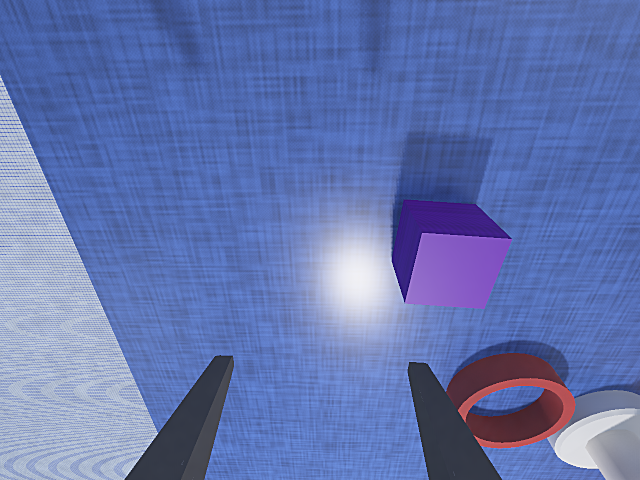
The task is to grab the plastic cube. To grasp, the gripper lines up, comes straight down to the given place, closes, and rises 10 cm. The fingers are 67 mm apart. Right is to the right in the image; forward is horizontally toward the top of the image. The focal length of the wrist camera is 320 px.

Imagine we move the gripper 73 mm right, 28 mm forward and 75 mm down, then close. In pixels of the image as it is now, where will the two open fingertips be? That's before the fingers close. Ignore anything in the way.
(396, 215) and (520, 219)

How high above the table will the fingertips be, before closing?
28 mm

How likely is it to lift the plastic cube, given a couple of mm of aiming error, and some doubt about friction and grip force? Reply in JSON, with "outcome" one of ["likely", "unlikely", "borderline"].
{"outcome": "borderline"}
